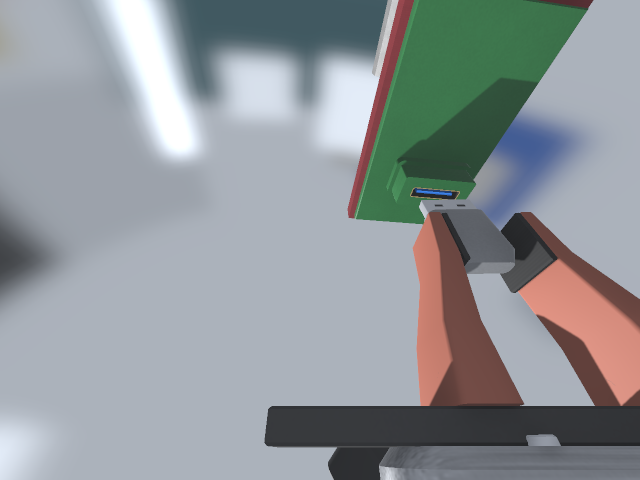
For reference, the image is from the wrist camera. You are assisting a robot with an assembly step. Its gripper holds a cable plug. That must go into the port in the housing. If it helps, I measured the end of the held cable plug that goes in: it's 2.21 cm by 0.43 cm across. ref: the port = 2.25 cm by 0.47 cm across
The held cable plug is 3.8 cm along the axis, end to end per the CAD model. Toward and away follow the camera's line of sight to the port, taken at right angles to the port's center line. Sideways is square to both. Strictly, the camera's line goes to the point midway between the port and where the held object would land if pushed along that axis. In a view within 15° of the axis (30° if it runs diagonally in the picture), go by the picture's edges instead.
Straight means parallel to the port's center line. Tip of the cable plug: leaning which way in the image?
Left
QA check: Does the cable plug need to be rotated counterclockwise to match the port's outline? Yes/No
No
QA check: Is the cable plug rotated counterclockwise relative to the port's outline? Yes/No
Yes
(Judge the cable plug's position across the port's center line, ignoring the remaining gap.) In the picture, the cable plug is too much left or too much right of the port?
Too much right
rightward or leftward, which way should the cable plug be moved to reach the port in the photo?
leftward
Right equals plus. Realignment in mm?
-1.4 mm
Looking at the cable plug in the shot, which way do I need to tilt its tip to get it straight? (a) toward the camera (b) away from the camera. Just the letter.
a
